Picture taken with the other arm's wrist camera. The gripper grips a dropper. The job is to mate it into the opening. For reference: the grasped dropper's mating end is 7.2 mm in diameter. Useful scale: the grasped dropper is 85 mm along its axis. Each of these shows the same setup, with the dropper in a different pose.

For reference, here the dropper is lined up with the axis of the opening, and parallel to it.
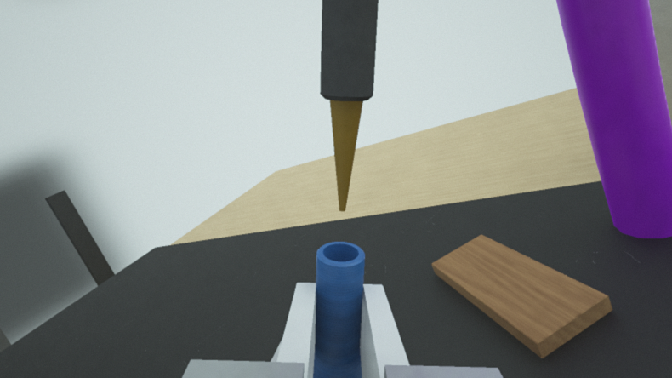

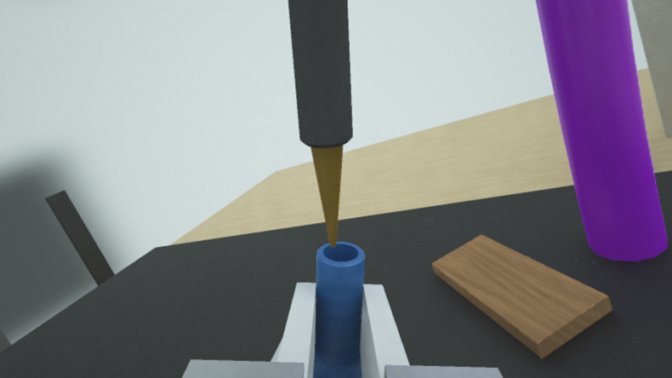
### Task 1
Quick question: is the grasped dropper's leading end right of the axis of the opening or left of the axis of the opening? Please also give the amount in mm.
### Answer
Left, 1.8 mm

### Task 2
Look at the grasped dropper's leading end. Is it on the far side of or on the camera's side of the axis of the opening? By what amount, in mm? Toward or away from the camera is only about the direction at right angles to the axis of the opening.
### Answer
Camera's side, 0.4 mm
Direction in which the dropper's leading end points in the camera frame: [0.05, 0.95, 0.30]

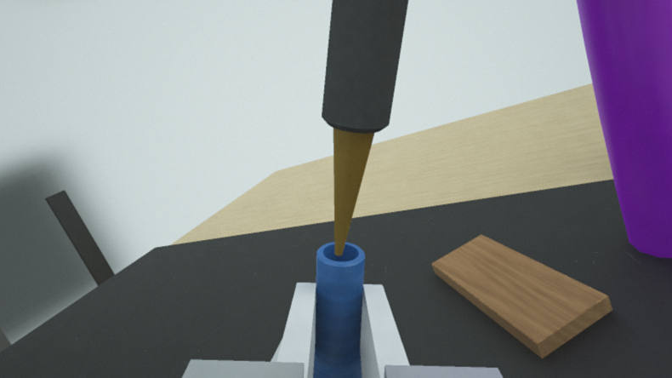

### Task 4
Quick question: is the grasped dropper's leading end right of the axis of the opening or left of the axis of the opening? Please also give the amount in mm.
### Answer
Left, 0.5 mm

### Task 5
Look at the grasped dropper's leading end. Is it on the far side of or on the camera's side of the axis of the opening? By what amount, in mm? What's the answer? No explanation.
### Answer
Camera's side, 15.2 mm
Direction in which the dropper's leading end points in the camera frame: [-0.10, 0.94, 0.32]

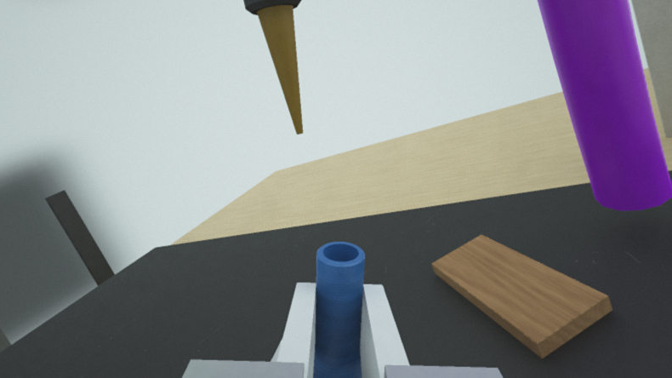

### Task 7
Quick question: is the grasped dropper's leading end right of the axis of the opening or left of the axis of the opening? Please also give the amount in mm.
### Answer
Left, 9.6 mm

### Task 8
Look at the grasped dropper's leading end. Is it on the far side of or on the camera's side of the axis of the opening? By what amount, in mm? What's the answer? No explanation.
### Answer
Camera's side, 1.8 mm
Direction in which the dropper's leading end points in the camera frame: [0.18, 0.96, 0.20]

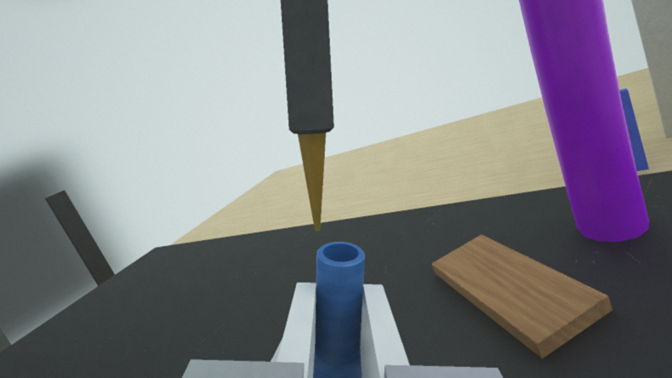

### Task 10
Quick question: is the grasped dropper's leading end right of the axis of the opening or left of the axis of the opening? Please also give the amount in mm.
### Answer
Left, 5.9 mm

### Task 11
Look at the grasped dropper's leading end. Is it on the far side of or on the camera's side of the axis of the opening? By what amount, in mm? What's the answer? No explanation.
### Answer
Far side, 8.9 mm
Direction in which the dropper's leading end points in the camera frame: [0.05, 0.99, 0.13]

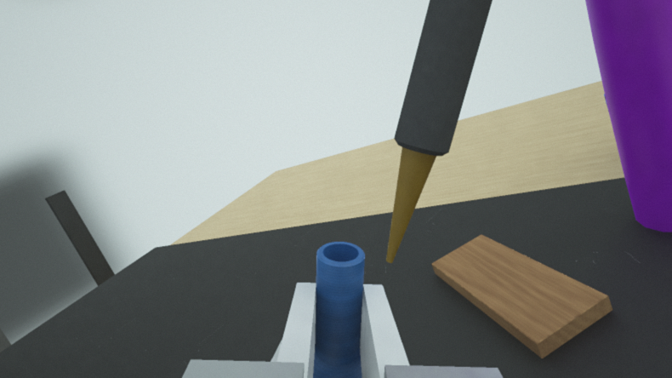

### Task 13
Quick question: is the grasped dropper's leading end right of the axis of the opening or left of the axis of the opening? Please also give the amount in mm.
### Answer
Right, 10.9 mm

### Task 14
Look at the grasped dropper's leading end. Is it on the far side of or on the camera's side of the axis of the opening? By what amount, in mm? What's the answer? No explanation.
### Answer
Camera's side, 5.0 mm
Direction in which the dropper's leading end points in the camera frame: [-0.22, 0.96, 0.17]

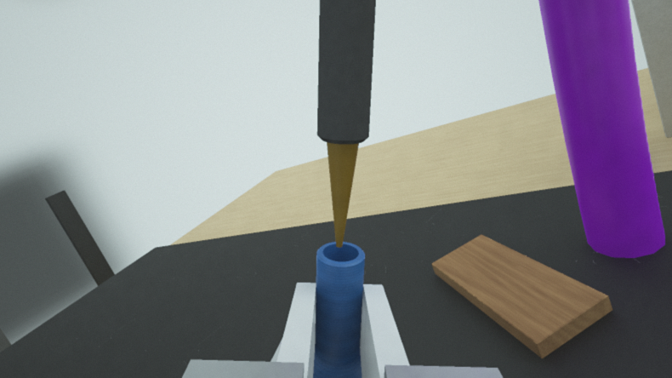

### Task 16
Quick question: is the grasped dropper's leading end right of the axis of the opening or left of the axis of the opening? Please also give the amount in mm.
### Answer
Left, 0.4 mm

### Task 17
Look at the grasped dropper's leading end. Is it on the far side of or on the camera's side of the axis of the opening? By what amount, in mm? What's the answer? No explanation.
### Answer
Camera's side, 0.2 mm
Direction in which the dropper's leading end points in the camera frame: [-0.03, 0.97, 0.22]

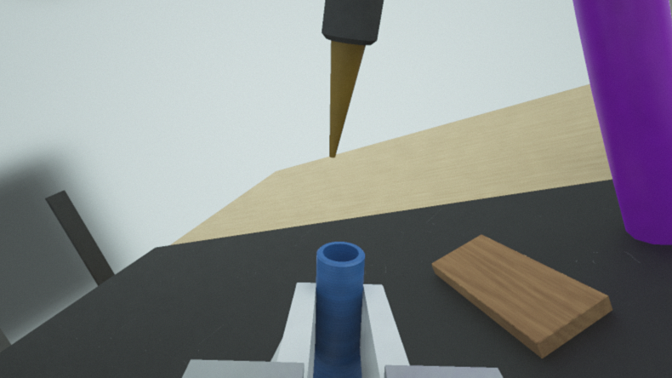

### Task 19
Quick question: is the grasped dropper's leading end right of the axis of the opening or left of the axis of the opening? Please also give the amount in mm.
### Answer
Left, 2.7 mm

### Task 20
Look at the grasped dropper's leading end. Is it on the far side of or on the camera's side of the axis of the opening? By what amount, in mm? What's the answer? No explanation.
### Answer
Far side, 1.9 mm
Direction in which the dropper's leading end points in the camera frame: [-0.13, 0.92, 0.36]
